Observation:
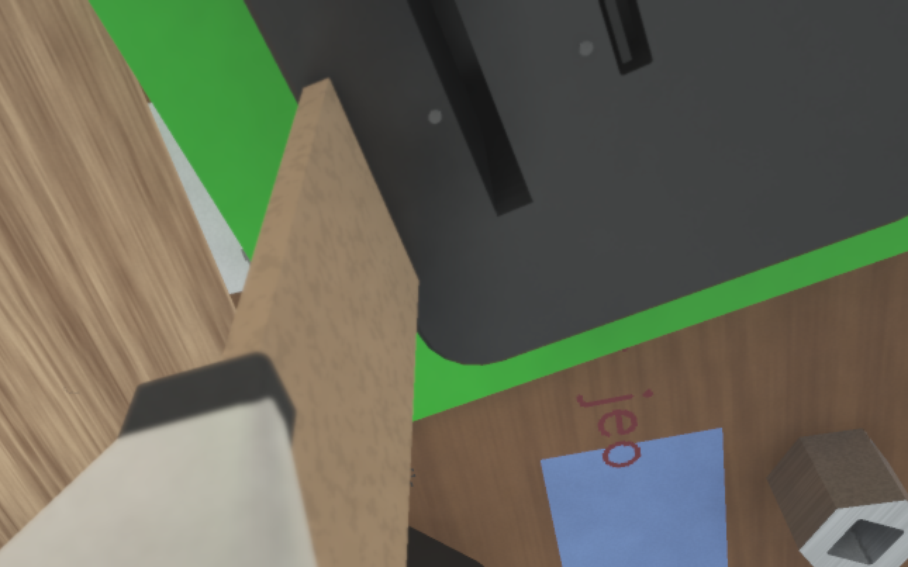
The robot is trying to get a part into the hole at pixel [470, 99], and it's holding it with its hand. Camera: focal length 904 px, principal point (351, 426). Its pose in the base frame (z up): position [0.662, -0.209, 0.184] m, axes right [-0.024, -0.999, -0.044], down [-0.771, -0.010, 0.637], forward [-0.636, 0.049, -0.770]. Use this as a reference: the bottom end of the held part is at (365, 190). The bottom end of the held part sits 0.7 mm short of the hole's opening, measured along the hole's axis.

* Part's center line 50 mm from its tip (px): (337, 387)
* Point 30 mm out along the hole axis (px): (484, 185)
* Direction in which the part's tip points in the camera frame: [0.08, -0.67, 0.74]
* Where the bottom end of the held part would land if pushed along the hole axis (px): (365, 188)
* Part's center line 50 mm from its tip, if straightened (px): (351, 373)

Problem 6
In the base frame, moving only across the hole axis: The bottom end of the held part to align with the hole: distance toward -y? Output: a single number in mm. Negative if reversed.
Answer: 16.1

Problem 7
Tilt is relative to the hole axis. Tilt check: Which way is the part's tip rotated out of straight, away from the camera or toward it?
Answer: The tip is rotated 2° toward the camera.

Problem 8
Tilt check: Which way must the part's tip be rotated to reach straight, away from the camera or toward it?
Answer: The tip must be rotated 2° away from the camera.

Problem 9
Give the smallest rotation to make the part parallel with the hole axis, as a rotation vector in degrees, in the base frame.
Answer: [2, 2, 0]

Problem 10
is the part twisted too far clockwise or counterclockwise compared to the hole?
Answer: clockwise

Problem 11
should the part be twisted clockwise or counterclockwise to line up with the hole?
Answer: counterclockwise

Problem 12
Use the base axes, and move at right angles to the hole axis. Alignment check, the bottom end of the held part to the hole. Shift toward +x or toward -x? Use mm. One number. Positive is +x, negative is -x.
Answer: 14.2

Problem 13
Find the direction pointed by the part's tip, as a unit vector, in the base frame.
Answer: [0.04, -0.04, -1.00]

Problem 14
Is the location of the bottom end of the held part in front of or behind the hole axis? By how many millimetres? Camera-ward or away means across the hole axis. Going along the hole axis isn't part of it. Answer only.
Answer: Behind, 13.4 mm

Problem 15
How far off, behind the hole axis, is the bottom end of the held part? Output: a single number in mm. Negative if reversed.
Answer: 13.4
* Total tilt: 3 degrees
